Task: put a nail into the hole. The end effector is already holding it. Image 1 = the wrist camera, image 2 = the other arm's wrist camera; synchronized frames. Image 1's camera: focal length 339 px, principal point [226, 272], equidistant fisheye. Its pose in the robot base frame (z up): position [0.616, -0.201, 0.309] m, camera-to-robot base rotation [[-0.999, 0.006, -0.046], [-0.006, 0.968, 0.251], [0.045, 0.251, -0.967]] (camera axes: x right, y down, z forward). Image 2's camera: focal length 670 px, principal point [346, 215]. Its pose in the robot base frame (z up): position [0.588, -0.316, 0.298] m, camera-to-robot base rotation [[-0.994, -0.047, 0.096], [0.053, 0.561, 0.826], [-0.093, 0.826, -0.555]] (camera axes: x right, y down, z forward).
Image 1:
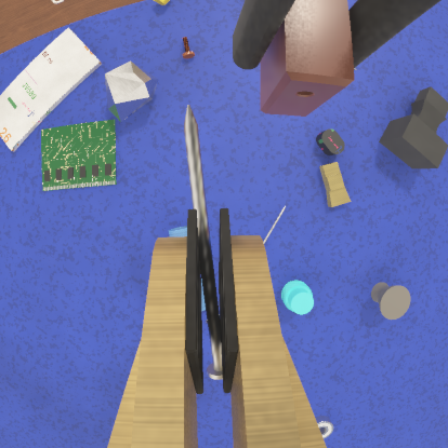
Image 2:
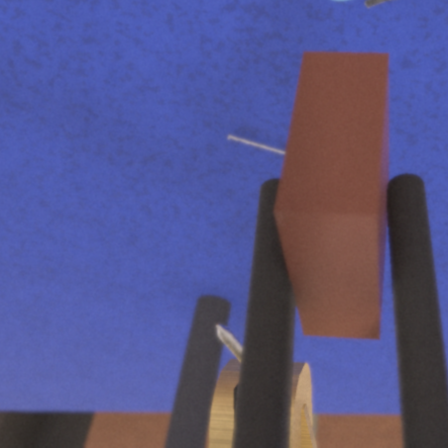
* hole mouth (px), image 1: [305, 94]
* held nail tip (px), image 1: [188, 104]
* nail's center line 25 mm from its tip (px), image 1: [204, 250]
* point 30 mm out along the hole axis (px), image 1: [303, 252]
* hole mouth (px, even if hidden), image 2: [343, 293]
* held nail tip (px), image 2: [217, 324]
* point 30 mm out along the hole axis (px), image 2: [351, 366]
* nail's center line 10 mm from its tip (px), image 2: [235, 346]
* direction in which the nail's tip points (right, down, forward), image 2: [-0.16, -0.53, -0.83]
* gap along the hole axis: 4.3 mm
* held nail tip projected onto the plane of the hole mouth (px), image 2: [211, 312]
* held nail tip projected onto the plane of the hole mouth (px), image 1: [189, 81]
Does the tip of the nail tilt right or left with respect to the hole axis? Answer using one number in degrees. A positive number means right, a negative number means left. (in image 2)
-7
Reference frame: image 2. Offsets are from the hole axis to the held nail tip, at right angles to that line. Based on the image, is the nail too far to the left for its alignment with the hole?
Yes
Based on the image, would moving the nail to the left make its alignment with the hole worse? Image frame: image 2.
Yes
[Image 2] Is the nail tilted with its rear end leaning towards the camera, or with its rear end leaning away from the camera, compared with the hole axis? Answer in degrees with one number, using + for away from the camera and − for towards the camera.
1
